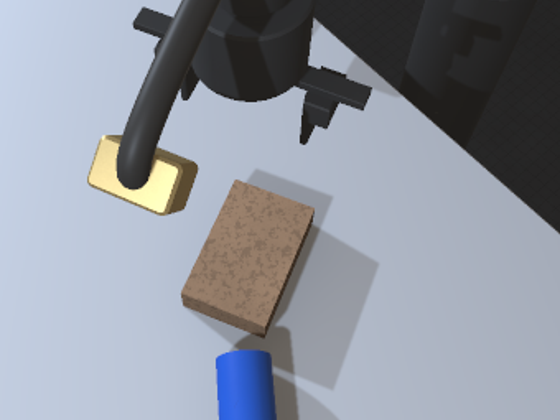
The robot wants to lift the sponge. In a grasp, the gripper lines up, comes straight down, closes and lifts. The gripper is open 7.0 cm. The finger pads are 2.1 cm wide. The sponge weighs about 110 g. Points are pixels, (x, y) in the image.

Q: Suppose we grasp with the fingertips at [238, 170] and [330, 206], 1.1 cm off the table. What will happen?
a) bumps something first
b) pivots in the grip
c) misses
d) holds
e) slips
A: c
